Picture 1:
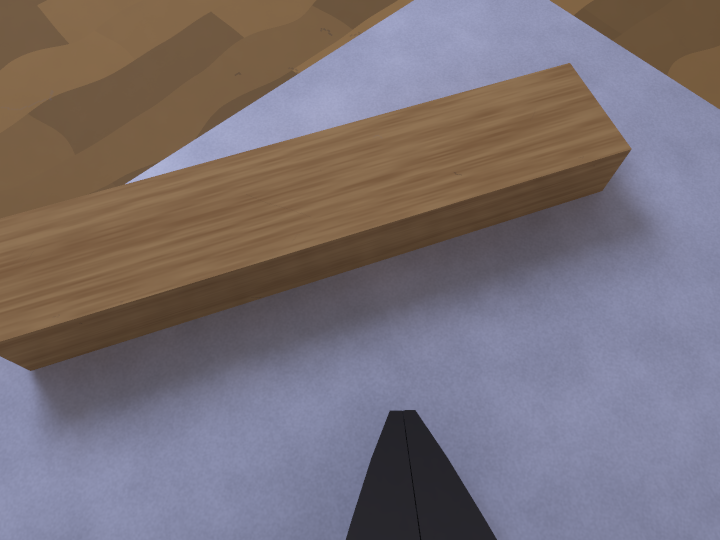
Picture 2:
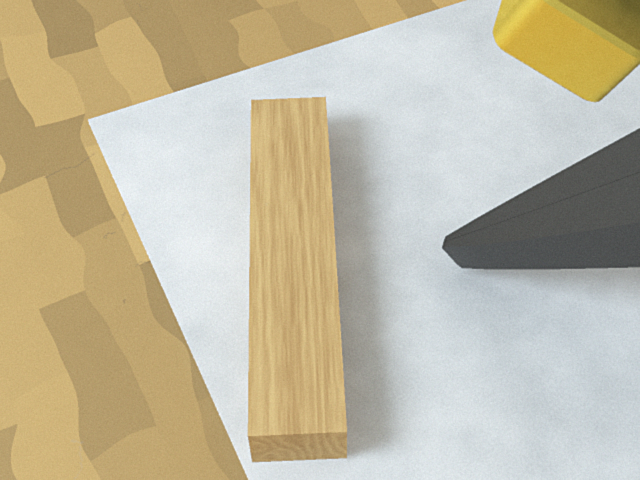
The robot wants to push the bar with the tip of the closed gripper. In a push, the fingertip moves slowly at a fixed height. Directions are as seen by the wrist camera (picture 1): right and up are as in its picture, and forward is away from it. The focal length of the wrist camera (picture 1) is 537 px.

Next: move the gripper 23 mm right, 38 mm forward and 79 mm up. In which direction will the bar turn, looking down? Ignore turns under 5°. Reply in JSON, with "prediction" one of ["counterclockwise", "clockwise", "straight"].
{"prediction": "counterclockwise"}
